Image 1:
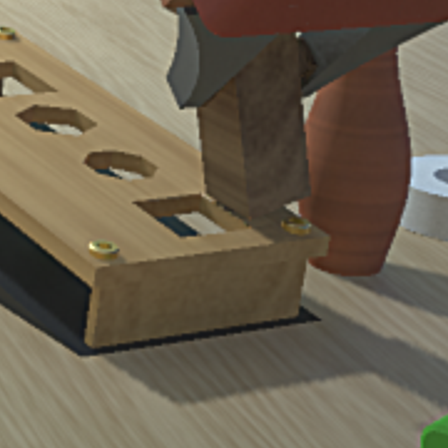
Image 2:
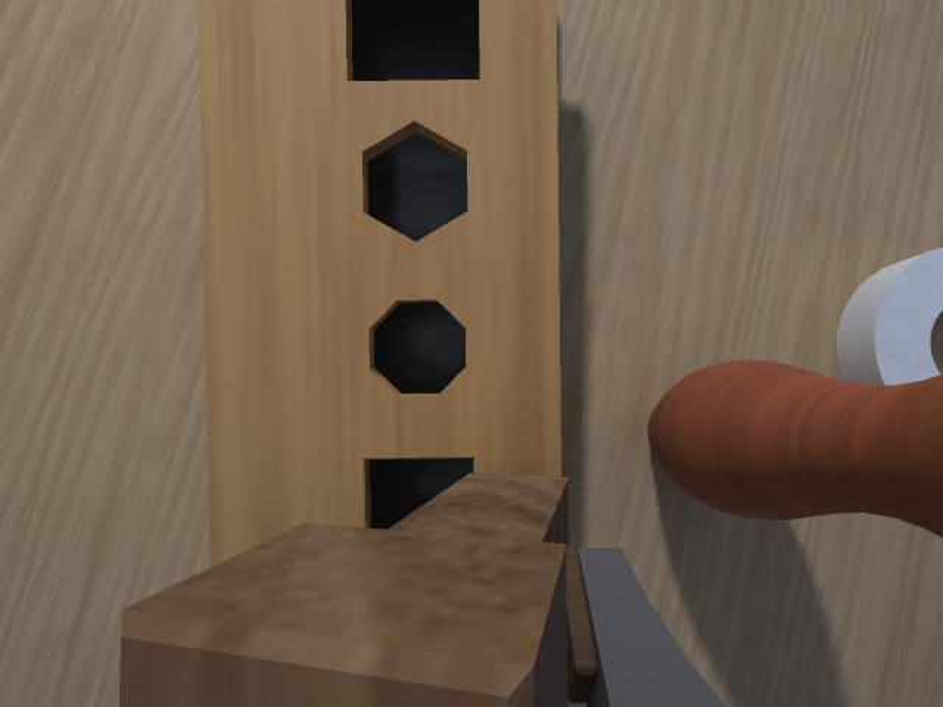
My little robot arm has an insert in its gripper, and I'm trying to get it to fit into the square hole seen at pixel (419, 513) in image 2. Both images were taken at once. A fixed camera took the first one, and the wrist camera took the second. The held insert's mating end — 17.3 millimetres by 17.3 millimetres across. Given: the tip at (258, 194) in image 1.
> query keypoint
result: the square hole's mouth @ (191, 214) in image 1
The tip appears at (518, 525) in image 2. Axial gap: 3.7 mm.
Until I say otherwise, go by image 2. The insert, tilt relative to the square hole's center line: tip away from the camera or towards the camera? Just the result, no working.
Away

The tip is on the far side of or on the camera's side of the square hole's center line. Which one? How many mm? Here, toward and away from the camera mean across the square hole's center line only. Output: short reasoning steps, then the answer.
Image 2: tip at (518, 525), square hole at (419, 513)
Image 1: tip at (258, 194), square hole at (191, 214)
Let g be the gap along the axis, d the offset away from image 2's camera, and s the offset to the right in image 2
s ≈ 17.5 mm
In image 2 it looks -2.8 mm out along the axis: 0.31 g + 0.91 d - 0.26 s = -2.8
In image 1 it looks 7.3 mm out along the axis: 0.92 g - 0.31 d + 0.23 s = 7.3
Solving: g = 3.8 mm, d = 0.6 mm
So: Far side, 0.6 mm

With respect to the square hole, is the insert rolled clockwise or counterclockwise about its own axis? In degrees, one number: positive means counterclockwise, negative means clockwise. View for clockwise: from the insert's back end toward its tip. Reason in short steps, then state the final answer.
Across its tip, its midline runs from (470, 521) to (569, 528)
Matched to the square hole, that would run from (470, 522) to (569, 528)
So it's rolled about 0°
So: 0

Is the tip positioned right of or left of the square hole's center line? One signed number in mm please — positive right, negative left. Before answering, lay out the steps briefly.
Tip at (518, 525), square hole at (419, 513)
Gap along the axis ≈ 3.7 mm
Pushed straight in, it lands at (516, 518)
Its miss has a component of 96.9 px right
Scale that way ≈ 5.54 px/mm
Offset = 96.9 / 5.54 = 17.5 mm
So: 17.5

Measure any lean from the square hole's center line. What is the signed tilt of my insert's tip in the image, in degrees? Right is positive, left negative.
15°

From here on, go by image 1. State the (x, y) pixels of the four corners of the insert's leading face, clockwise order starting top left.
(205, 194), (265, 170), (311, 195), (249, 220)

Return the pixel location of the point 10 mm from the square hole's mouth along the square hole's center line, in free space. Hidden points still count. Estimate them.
(198, 175)

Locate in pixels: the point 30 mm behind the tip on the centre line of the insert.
(246, 78)

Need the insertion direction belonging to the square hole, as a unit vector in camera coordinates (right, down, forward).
[-0.09, 0.95, 0.31]

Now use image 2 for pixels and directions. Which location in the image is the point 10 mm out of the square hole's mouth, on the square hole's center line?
(414, 533)

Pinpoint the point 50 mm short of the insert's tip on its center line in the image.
(418, 686)

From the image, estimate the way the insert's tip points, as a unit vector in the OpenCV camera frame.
[0.25, 0.04, 0.97]

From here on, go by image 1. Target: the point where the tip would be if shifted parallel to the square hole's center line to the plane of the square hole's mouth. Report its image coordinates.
(255, 209)
